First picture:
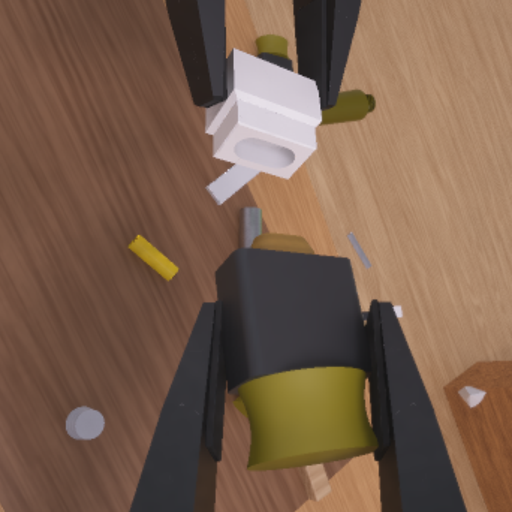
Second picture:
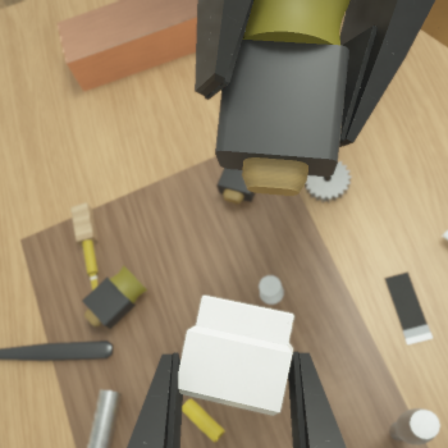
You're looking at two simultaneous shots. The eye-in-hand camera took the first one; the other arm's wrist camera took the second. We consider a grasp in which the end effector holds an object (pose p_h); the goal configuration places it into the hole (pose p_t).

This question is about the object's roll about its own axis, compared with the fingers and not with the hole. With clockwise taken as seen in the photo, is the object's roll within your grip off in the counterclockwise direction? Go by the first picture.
No

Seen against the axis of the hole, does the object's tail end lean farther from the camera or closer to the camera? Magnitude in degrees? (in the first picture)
3 degrees farther

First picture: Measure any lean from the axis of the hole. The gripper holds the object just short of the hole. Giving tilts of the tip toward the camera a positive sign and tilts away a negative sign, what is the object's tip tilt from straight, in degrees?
+3°

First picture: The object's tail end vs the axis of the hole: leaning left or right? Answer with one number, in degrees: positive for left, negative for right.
-5

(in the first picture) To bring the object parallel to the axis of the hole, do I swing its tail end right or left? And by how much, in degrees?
5 degrees left

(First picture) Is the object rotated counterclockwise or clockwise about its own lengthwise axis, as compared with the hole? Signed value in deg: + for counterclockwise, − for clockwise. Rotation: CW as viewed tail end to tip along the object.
+2

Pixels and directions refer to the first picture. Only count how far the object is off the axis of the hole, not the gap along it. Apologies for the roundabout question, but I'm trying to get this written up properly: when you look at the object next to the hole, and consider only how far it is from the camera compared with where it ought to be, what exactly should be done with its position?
Move it farther from the camera

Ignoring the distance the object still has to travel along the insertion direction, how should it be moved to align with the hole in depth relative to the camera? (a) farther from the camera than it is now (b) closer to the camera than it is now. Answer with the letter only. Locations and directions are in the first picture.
a
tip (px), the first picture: (279, 241)
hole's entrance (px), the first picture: (265, 153)
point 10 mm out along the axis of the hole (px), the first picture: (266, 186)
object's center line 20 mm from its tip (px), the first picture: (293, 325)
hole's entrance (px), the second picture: (250, 305)
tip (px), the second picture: (273, 191)
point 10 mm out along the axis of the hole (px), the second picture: (259, 265)
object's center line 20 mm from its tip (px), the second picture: (281, 108)
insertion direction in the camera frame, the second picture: [-0.21, 0.98, 0.00]
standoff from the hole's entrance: 27.9 mm
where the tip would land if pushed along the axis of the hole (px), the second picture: (249, 304)
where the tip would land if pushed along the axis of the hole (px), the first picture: (273, 143)
